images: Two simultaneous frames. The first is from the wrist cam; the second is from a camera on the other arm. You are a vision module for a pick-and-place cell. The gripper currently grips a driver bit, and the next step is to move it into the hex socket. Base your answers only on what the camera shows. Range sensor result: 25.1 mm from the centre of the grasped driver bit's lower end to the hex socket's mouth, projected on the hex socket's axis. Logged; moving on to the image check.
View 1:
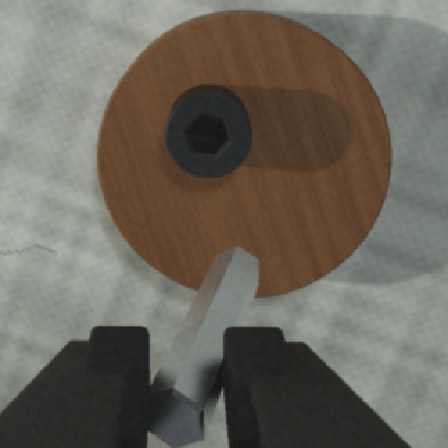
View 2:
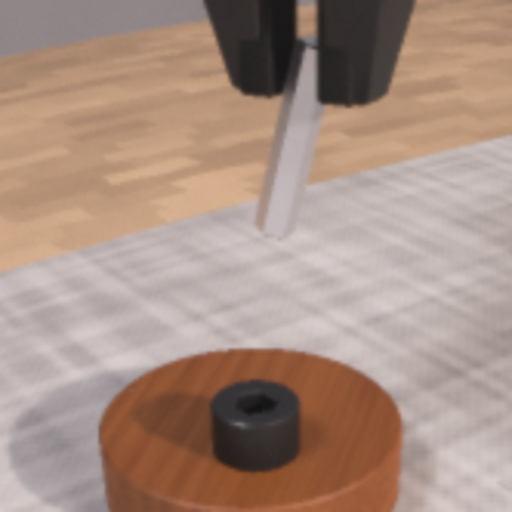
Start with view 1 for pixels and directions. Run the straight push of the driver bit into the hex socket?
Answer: No. Tilt the driver bit's back end 13° right and 2° closer to the camera, pivoting on its tip. Roll it 18° counterclockwise, as seen from its back end. Shift the driver bit 3.6 mm left and 12.6 mm closer to the camera. Then push it straight in.
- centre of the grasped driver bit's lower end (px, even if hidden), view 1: [238, 267]
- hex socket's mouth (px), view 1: [208, 136]
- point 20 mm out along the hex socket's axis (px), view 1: [207, 169]
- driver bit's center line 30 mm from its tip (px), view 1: [181, 401]
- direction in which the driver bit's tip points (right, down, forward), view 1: [0.30, -0.20, 0.93]
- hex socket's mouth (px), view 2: [255, 401]
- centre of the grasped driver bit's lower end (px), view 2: [273, 230]
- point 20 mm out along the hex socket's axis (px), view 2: [252, 291]
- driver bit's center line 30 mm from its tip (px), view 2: [313, 60]
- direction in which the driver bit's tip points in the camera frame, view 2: [-0.23, 0.79, 0.57]
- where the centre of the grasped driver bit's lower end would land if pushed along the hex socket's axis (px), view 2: [275, 363]
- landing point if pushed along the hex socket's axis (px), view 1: [232, 206]

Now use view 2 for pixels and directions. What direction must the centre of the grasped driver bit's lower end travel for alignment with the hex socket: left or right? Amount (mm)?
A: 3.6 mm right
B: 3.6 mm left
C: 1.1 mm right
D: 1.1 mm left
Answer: B

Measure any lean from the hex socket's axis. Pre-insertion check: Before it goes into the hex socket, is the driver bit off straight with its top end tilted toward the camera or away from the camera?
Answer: Its top end is tilted 5° toward the camera.

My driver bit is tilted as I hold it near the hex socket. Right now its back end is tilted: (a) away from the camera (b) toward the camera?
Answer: b
